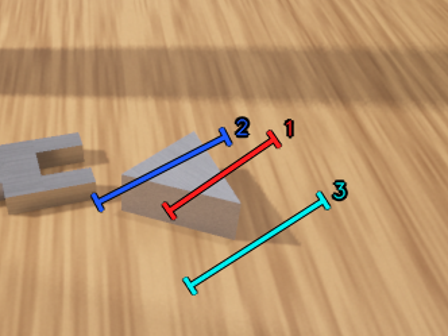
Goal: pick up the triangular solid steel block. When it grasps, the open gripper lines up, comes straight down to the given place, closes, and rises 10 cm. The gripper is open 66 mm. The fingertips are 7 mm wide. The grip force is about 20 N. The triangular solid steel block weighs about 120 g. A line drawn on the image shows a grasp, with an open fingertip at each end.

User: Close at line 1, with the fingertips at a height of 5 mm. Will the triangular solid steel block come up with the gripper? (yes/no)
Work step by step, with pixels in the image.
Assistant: Open fingertips: (169, 211) and (274, 139)
Way in: a finger hits the triangular solid steel block at (165, 185).
Answer: no
